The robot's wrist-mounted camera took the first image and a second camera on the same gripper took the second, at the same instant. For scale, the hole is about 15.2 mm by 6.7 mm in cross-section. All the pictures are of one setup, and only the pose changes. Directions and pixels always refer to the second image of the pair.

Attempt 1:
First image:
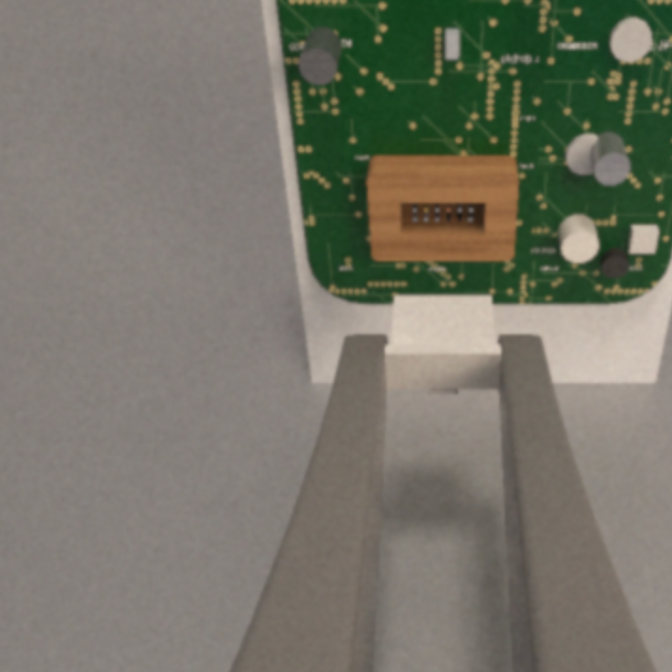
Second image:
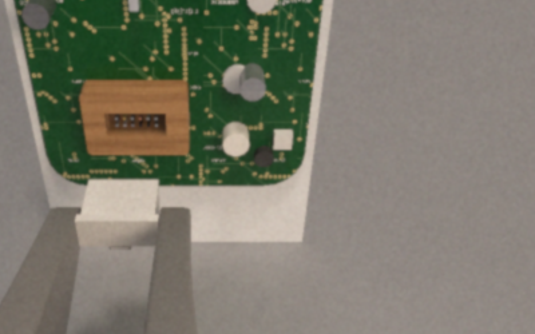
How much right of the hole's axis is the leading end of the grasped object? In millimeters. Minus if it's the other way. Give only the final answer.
0
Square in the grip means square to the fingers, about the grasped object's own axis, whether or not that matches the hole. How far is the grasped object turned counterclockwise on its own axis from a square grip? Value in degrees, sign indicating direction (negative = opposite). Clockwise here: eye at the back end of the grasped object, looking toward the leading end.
0
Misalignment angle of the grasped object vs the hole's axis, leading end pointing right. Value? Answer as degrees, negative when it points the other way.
0
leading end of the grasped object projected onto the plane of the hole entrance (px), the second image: (135, 125)

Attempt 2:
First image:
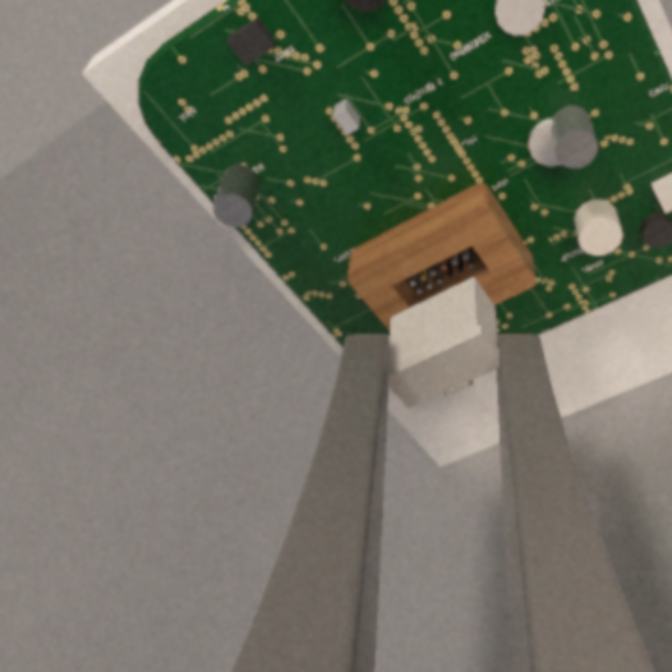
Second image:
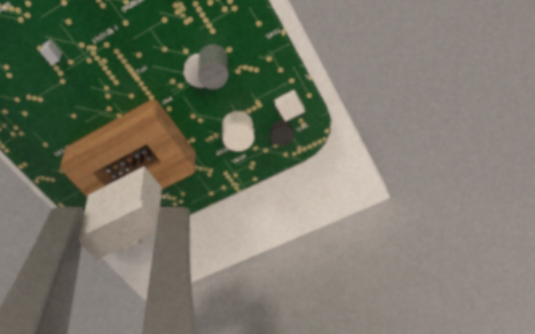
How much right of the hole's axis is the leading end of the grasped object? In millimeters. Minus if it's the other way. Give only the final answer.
0
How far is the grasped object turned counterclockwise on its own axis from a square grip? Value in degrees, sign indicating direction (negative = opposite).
31
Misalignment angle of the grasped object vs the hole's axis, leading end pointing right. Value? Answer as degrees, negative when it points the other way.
0
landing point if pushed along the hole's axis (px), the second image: (127, 168)

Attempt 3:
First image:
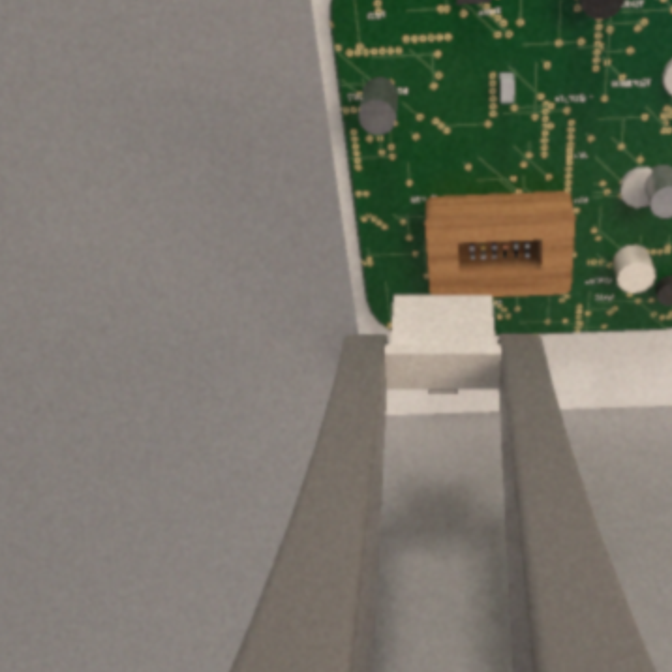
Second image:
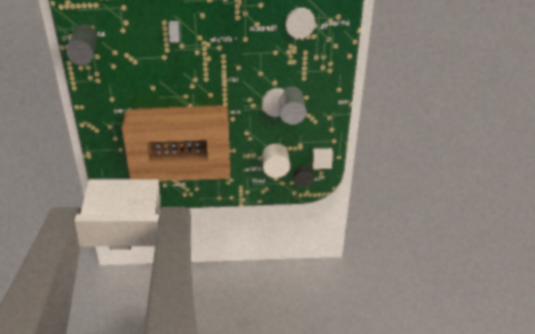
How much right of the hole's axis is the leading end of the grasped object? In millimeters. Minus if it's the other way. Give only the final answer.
-11
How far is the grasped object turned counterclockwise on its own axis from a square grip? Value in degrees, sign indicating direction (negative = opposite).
0
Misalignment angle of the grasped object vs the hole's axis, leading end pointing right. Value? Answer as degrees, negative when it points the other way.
0
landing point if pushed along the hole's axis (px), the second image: (134, 131)

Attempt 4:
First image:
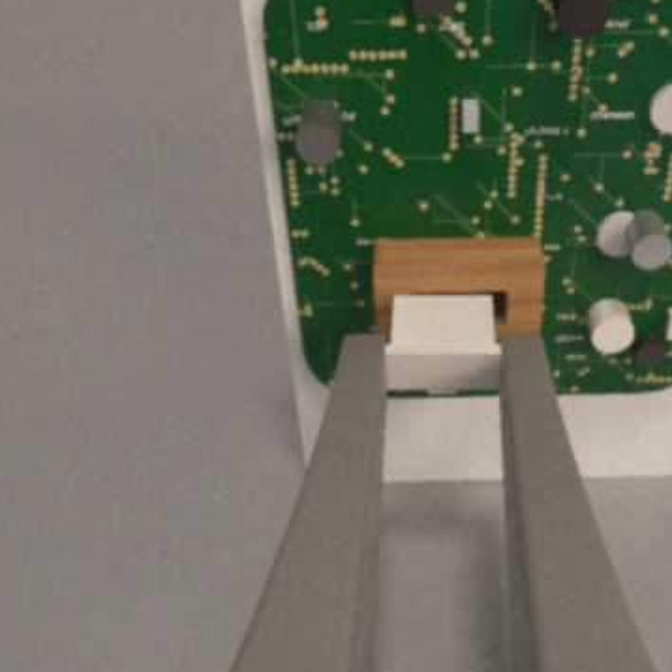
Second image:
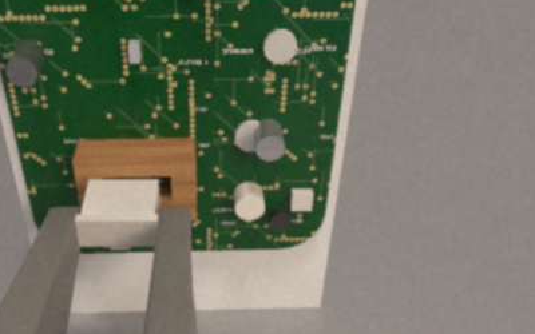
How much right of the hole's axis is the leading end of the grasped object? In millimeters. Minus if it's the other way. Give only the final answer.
-3
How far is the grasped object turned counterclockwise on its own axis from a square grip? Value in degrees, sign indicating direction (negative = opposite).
0
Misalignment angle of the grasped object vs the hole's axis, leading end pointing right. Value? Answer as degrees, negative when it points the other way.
1
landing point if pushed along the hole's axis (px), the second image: (125, 189)
